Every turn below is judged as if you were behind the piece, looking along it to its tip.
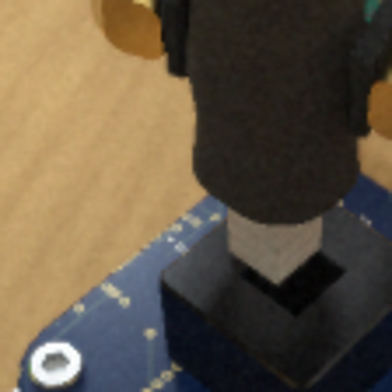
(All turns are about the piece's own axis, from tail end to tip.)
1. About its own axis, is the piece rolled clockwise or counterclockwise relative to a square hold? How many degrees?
18.3° clockwise
